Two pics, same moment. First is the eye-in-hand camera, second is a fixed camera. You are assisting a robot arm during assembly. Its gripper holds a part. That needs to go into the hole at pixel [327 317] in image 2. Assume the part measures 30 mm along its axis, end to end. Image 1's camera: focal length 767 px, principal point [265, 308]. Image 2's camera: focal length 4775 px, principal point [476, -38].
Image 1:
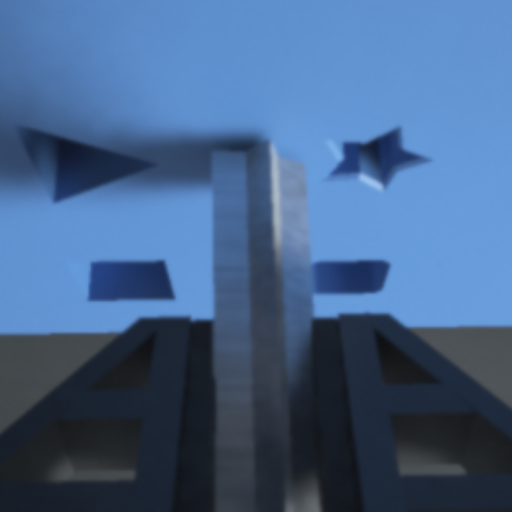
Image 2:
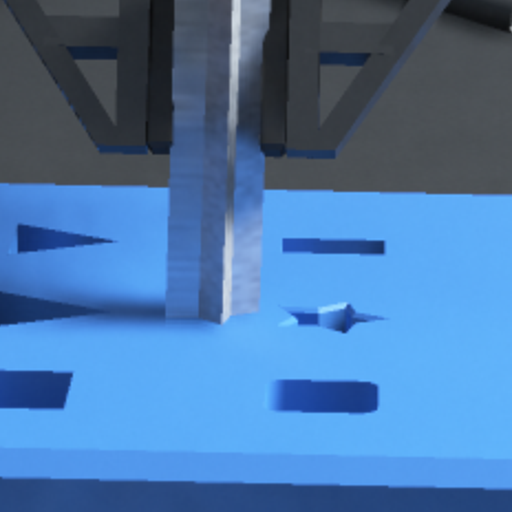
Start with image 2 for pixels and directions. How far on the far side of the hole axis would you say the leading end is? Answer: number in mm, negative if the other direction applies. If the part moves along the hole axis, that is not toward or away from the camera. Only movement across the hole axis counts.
0.5

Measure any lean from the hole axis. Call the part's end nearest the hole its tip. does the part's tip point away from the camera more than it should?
yes

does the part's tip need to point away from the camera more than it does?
no

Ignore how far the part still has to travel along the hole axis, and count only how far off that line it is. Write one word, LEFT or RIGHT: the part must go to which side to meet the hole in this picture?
RIGHT

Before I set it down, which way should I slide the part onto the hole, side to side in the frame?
Right

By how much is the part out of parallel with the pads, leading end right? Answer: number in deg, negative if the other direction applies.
-1.0
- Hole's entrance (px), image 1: [372, 161]
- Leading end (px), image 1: [254, 165]
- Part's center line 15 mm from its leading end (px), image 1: [260, 329]
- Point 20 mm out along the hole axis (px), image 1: [391, 381]
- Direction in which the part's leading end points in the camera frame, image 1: [-0.03, -0.94, 0.35]
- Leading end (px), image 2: [208, 309]
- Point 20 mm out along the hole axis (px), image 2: [332, 89]
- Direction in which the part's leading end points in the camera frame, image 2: [-0.04, 0.97, 0.24]
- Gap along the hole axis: 0.4 mm
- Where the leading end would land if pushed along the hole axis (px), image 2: [208, 313]
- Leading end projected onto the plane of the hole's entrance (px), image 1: [254, 162]

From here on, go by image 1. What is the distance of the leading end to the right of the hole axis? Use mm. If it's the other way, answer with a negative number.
-10.2

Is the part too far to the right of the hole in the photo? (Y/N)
N
